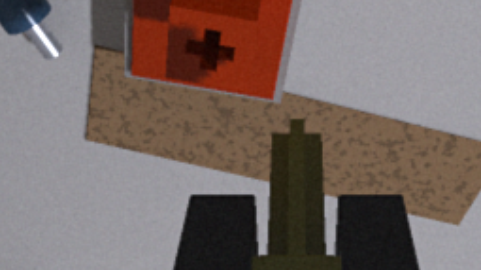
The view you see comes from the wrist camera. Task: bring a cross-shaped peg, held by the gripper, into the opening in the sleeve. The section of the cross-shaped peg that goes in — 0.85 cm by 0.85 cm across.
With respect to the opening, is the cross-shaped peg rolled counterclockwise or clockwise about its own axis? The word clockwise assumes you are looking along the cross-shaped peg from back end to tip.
Counterclockwise
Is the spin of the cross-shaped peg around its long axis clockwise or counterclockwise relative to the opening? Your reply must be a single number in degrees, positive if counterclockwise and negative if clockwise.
10
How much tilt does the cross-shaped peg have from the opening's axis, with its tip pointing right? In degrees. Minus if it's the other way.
-2
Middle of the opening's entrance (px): (209, 50)
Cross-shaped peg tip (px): (296, 139)
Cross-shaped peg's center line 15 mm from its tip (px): (296, 200)
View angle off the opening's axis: 34°
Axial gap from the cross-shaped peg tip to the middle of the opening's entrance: 23.4 mm
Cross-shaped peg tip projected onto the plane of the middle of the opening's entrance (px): (302, 60)
